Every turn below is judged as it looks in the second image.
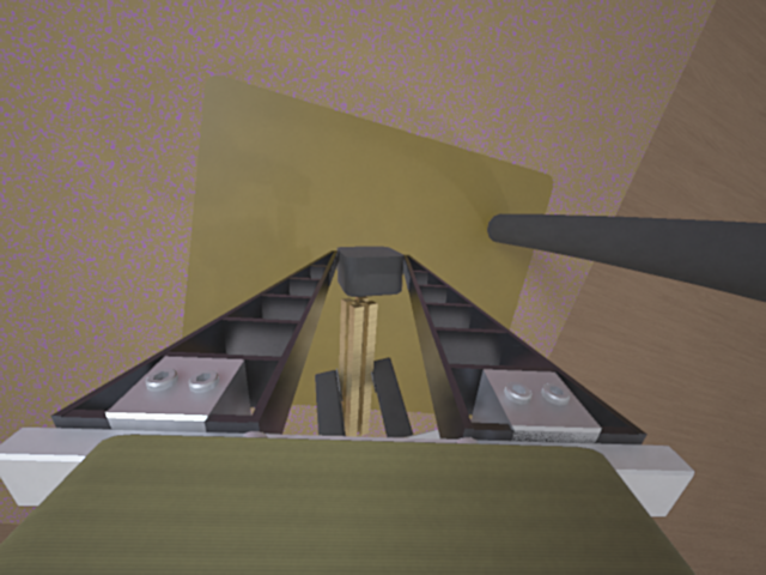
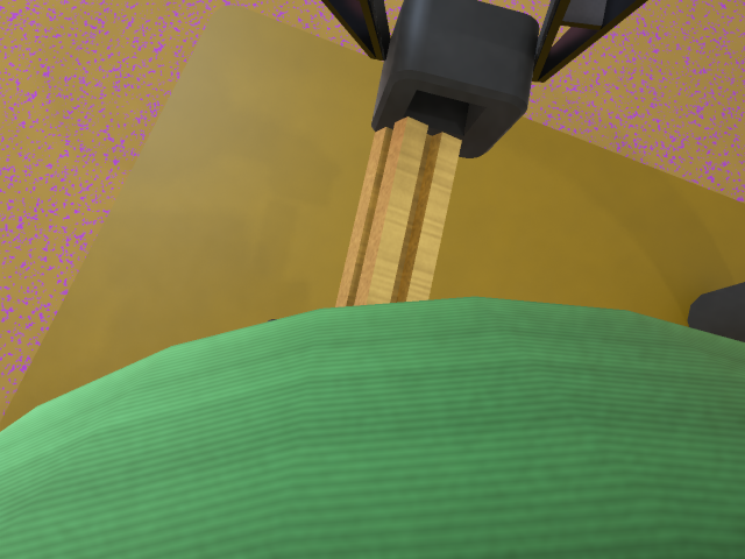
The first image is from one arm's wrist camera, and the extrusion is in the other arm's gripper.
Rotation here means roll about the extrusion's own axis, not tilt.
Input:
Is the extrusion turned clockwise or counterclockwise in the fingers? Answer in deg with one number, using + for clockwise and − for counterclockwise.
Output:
26
